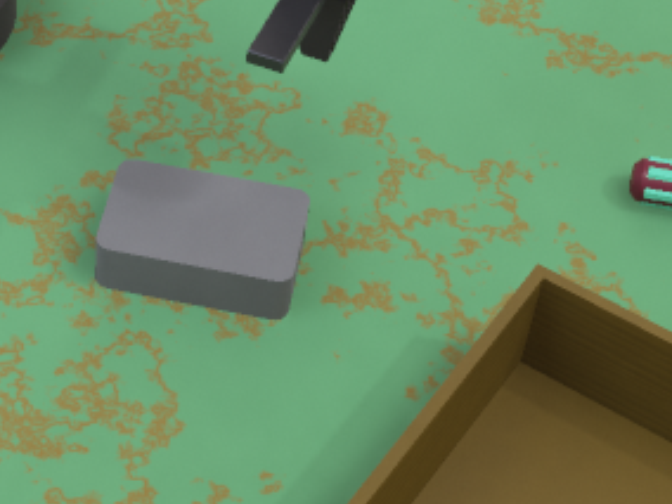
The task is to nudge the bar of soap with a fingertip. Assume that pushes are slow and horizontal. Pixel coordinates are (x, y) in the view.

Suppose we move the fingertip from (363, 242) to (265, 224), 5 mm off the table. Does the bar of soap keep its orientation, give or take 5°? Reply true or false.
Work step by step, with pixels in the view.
In the view, it goes mostly left.
The center of mass is at (202, 238). Projected to the push's height, it's at (201, 249).
The push's line passes above the center of mass.
Pushing left, above the center of mass, turns it counterclockwise.
Answer: false
